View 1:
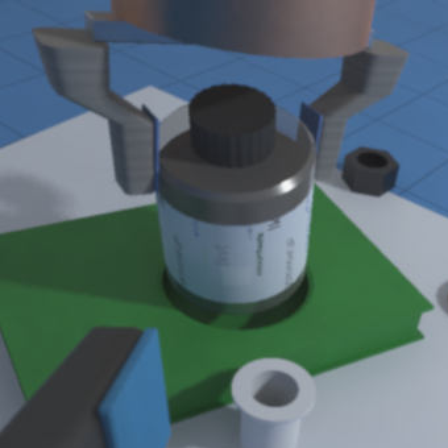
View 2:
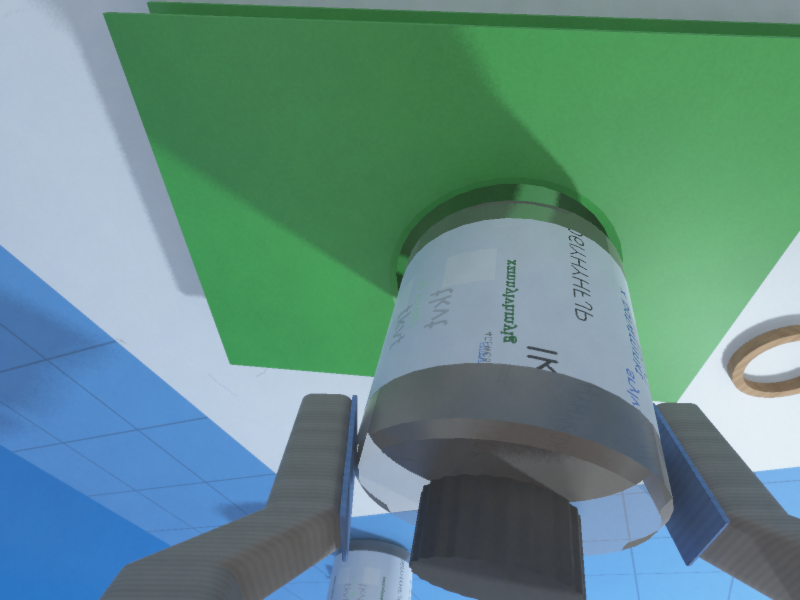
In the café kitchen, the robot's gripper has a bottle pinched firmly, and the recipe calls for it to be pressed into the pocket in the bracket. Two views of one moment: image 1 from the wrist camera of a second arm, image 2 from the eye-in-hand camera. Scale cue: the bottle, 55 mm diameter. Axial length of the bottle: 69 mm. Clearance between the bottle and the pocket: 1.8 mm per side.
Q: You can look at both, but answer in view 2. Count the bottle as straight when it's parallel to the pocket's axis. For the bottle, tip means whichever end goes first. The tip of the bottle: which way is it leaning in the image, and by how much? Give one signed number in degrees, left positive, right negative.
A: -8°

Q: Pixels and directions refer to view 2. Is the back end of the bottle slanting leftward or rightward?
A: It slants leftward.

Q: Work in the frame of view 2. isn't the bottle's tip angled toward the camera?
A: yes

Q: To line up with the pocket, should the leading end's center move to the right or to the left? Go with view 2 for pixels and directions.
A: left

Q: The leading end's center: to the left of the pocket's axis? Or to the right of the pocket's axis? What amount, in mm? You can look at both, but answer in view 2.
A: 2.0 mm right

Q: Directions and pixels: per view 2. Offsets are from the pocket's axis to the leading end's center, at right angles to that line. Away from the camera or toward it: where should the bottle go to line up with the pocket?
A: Away from it

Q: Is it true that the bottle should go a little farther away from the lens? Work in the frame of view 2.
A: Yes

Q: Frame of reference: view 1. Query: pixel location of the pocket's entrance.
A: [236, 278]

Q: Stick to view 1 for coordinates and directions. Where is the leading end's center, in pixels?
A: [236, 265]

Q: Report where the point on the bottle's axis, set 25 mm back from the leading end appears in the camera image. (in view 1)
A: [235, 217]

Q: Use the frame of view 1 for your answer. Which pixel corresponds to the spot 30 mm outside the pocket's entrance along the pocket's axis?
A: [239, 213]

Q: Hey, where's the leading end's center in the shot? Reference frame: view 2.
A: [508, 284]

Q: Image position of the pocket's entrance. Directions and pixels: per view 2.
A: [500, 283]

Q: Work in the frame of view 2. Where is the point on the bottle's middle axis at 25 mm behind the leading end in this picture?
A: [504, 360]

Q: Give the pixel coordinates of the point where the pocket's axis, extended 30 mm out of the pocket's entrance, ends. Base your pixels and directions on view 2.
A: [511, 365]

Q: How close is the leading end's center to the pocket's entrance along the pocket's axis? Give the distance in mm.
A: 4.0 mm

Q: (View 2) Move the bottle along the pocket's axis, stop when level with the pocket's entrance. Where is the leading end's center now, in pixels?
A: [507, 275]

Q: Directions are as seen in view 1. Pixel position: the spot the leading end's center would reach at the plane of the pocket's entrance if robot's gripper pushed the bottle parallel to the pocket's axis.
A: [236, 273]
